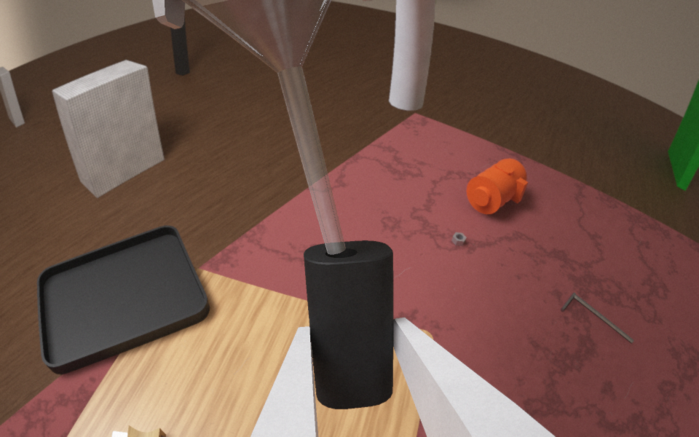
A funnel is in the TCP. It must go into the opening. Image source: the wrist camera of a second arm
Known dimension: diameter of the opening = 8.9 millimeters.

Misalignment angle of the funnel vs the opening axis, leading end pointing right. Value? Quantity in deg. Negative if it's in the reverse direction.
11

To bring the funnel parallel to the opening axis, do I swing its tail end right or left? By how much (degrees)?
right, 11°

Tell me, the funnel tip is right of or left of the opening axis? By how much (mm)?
left, 1.2 mm

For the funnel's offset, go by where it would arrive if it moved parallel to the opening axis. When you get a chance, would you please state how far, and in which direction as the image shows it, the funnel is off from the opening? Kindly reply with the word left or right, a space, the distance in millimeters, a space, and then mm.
left 1.2 mm

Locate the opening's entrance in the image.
(341, 252)

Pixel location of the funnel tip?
(336, 250)

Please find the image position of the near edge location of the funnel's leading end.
(336, 253)

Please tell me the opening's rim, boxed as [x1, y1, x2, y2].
[325, 248, 357, 257]

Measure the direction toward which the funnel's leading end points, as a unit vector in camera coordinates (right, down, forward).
[0.24, 0.94, 0.24]

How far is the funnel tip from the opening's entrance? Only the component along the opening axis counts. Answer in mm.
1.4 mm

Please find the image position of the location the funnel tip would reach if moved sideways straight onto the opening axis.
(341, 248)

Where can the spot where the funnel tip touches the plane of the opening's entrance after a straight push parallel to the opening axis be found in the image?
(336, 255)

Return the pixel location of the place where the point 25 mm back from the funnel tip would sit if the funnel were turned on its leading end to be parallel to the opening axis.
(331, 157)
